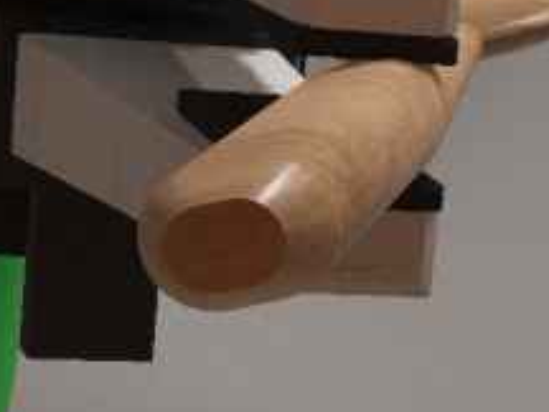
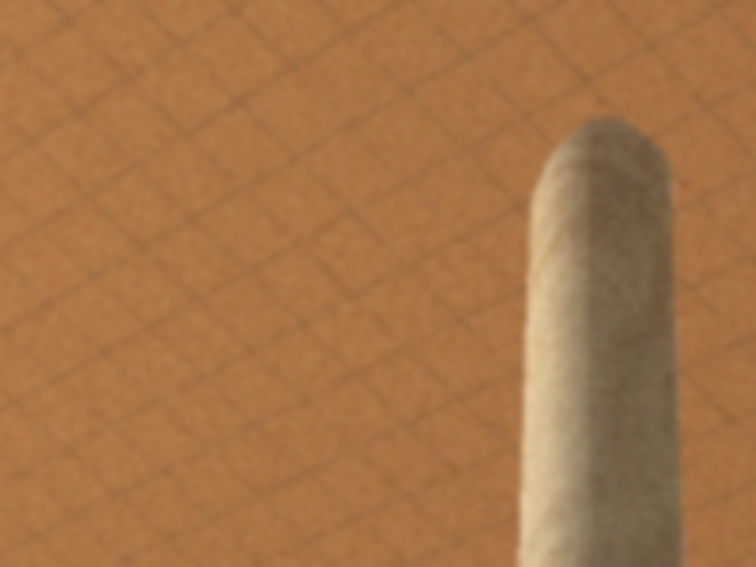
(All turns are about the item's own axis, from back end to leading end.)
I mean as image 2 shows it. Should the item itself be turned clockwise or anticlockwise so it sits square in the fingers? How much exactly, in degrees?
Anticlockwise, 18.9°

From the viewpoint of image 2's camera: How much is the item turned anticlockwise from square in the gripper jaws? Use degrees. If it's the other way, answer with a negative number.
-18.9

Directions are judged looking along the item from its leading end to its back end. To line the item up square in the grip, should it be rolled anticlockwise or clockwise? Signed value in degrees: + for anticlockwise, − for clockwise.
-18.9
